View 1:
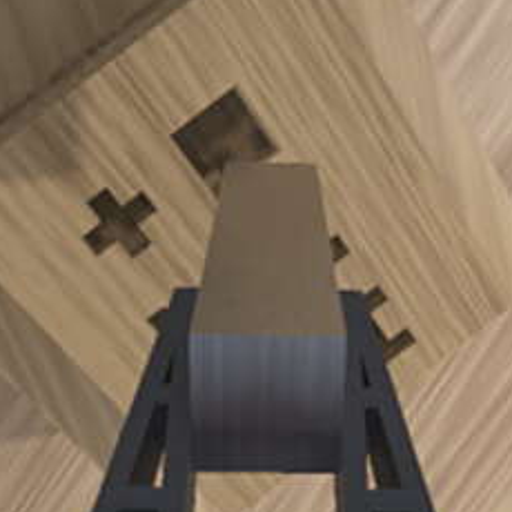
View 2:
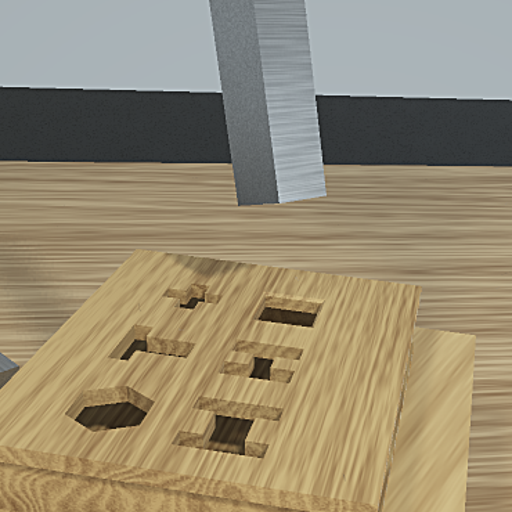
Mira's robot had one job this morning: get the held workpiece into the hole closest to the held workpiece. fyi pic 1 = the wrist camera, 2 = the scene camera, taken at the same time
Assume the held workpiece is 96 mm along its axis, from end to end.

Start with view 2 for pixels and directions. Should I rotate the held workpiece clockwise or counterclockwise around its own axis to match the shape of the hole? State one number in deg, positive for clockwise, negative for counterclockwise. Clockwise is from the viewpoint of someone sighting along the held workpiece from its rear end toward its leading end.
-35
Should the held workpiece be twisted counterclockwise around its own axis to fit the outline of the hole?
yes
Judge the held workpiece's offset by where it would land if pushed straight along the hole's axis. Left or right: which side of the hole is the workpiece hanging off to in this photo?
left
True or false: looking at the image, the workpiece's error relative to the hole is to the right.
False
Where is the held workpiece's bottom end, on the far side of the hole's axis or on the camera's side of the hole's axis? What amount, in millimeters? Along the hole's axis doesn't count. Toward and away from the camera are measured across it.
camera's side, 2 mm
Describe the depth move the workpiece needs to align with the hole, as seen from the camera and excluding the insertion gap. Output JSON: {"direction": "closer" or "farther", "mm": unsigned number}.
{"direction": "farther", "mm": 2}
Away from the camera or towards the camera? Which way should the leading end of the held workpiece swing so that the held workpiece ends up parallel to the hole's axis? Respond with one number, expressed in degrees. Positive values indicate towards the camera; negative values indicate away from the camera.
-16
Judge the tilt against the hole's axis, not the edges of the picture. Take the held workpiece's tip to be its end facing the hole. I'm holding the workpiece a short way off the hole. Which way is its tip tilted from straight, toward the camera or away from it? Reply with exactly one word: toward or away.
toward
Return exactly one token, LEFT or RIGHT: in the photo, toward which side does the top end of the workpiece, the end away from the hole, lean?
LEFT
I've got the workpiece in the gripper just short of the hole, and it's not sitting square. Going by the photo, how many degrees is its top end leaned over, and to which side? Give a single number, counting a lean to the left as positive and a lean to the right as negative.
10°
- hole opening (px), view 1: (224, 143)
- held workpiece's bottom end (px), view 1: (270, 206)
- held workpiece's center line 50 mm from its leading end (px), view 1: (269, 283)
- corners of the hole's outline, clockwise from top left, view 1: (170, 136), (234, 86), (277, 149), (215, 197)
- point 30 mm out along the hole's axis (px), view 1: (262, 179)
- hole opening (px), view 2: (287, 309)
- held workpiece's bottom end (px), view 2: (282, 200)
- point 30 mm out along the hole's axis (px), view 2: (291, 220)
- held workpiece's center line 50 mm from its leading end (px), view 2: (259, 20)
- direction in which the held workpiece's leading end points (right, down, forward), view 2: [0.11, 0.95, 0.29]
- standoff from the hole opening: 37 mm
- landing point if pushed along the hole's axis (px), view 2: (278, 311)
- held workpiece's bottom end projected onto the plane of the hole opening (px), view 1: (223, 158)
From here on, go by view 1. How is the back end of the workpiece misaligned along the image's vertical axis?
Tilted up
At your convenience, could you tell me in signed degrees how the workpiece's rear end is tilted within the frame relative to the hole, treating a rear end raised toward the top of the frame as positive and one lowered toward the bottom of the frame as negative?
+5°
